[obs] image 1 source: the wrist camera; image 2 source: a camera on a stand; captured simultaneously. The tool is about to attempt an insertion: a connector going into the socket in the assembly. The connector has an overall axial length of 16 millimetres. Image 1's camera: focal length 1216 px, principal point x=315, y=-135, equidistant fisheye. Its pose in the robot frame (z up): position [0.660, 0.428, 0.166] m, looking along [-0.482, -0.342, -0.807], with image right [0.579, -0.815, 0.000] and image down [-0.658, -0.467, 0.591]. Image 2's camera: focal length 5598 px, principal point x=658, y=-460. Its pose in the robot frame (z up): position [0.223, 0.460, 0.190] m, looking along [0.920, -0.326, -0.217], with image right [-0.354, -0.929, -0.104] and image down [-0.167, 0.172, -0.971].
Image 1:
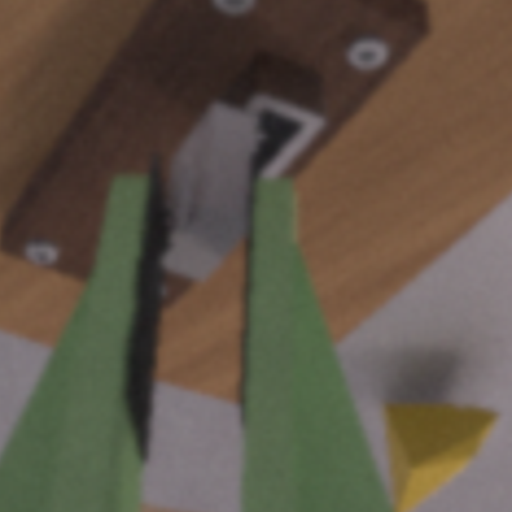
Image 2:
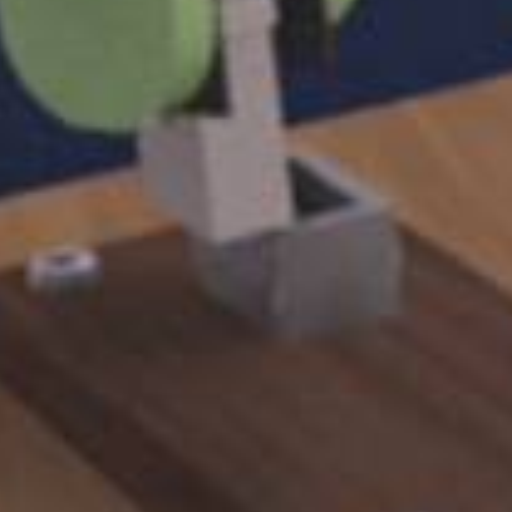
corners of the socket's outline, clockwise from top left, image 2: x=213, y=177, x=293, y=157, x=363, y=204, x=281, y=225
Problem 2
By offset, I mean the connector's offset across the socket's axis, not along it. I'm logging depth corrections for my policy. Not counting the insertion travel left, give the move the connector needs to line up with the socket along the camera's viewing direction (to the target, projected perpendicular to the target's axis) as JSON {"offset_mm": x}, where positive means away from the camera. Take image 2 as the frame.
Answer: {"offset_mm": 3.2}
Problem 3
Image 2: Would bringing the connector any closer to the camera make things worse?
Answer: Yes
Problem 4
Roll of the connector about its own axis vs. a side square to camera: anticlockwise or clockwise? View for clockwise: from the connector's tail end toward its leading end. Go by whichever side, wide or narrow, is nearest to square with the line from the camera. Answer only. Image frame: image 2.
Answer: anticlockwise
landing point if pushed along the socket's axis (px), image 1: x=214, y=136
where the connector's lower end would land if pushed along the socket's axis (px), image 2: x=219, y=215
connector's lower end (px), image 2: x=219, y=213
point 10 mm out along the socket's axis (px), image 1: x=257, y=210
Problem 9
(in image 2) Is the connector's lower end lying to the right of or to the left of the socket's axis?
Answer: left
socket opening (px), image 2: x=287, y=190
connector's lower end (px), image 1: x=214, y=137
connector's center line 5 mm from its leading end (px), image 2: x=209, y=141
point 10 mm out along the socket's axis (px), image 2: x=269, y=47
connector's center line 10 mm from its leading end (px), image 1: x=208, y=203
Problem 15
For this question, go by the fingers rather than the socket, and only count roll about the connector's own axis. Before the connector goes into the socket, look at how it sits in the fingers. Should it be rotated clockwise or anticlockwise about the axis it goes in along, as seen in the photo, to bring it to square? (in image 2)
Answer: It should be rotated anticlockwise.
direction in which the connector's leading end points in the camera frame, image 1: [0.00, -0.59, 0.81]
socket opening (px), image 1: x=260, y=144
